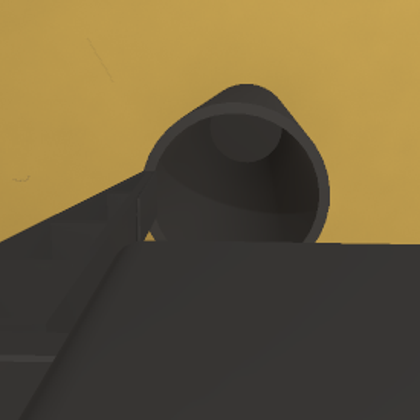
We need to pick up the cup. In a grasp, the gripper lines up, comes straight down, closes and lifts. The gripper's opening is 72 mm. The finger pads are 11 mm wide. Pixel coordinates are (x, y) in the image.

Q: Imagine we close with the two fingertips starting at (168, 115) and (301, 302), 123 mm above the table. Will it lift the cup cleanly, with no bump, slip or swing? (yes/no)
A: no
